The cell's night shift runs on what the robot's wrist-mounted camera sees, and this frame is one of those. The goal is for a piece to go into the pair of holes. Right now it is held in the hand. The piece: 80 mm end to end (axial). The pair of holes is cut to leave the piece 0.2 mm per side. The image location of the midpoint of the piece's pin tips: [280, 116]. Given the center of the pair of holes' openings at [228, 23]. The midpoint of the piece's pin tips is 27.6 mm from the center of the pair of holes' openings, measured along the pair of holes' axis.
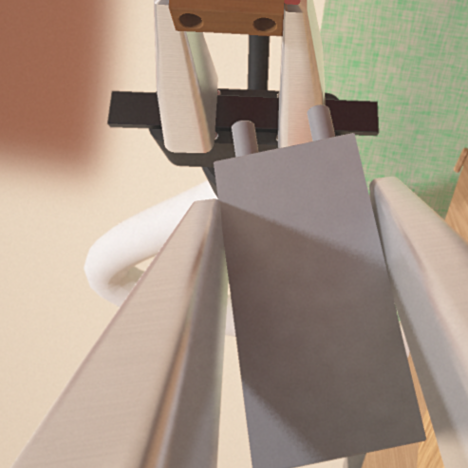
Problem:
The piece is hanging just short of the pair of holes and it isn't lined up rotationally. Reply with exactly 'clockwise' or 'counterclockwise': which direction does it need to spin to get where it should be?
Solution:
clockwise

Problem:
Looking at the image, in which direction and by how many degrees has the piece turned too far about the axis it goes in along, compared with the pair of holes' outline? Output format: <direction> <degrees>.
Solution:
counterclockwise 10

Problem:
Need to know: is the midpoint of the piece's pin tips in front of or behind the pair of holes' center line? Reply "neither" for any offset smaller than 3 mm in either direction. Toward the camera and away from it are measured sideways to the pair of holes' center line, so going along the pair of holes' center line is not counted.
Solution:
neither

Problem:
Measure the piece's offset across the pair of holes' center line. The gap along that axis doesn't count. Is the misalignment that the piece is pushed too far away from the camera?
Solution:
Yes

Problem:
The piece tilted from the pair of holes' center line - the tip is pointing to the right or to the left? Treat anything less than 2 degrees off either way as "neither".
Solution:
Left

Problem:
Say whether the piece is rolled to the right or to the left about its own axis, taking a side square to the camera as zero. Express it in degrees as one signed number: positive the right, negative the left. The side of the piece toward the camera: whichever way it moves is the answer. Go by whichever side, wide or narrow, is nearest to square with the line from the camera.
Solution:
-4

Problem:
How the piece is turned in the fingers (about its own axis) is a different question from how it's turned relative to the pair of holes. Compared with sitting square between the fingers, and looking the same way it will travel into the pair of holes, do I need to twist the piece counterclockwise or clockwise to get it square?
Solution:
clockwise

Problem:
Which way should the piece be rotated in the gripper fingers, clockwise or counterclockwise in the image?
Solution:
Clockwise
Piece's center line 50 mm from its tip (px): [314, 306]
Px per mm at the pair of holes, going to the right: 3.6
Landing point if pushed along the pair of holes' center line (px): [282, 31]
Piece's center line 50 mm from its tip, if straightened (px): [275, 310]
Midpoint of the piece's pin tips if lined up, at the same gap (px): [222, 110]
